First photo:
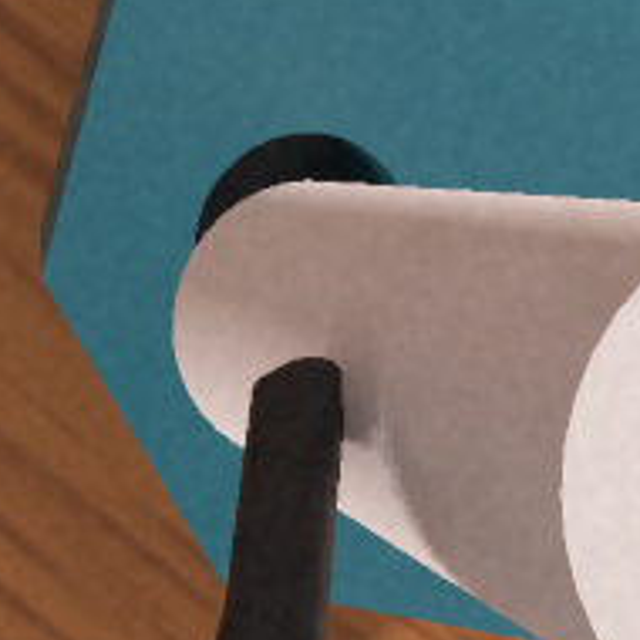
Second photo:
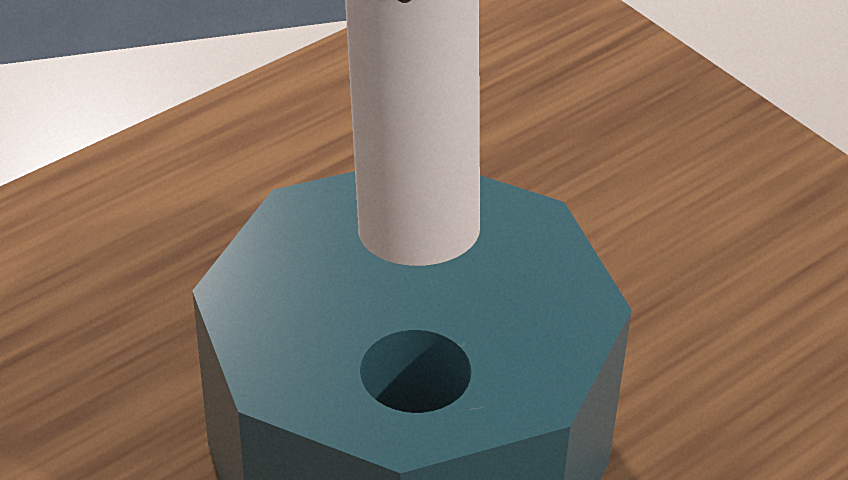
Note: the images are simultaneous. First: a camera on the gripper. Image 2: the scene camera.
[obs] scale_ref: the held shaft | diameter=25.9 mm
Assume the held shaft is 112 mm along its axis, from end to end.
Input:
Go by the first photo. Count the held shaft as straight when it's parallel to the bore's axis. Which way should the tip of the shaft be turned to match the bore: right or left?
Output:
Right
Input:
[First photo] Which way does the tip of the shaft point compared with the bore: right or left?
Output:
Left
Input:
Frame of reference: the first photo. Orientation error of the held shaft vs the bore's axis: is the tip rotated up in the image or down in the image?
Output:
down
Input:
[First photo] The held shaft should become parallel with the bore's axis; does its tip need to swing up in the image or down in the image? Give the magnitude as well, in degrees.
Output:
up, 4°
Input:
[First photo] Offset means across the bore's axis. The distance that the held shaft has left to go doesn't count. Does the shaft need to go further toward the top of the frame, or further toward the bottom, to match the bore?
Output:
Further toward the top
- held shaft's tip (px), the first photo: (306, 318)
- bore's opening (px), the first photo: (304, 244)
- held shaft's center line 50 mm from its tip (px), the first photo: (452, 365)
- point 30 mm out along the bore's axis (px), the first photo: (337, 275)
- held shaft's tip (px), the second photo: (419, 228)
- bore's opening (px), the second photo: (415, 370)
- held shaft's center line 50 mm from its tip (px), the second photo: (412, 23)
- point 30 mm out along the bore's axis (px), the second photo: (418, 280)
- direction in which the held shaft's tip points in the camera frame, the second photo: [0.02, 0.80, 0.60]
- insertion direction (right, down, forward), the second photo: [-0.02, 0.72, 0.69]
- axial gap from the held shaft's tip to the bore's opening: 52.0 mm
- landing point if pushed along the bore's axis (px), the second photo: (415, 390)
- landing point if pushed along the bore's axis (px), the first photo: (254, 255)
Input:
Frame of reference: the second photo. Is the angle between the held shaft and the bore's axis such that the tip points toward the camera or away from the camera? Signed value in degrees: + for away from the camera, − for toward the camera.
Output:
-7
